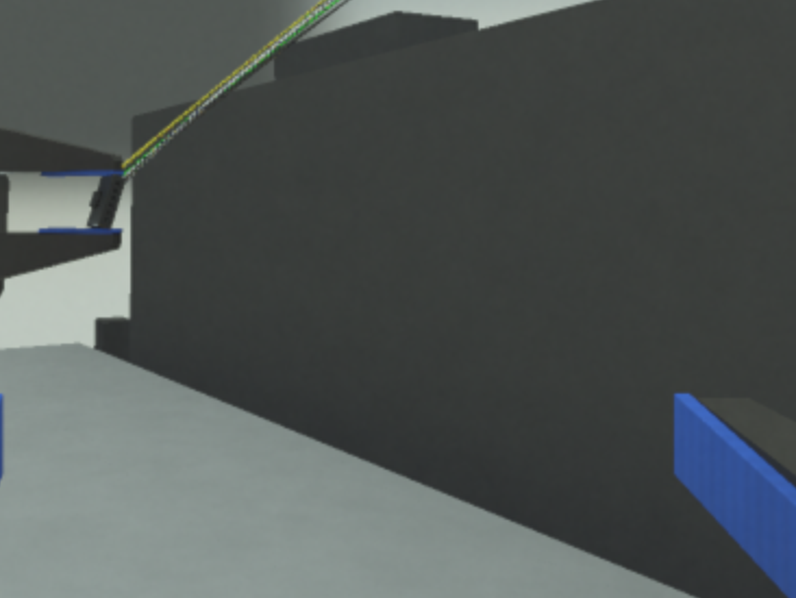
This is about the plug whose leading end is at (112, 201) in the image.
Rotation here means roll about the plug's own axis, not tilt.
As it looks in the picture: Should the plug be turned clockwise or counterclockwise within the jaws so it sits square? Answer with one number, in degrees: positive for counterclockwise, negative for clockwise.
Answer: +17

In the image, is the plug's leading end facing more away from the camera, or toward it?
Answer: toward
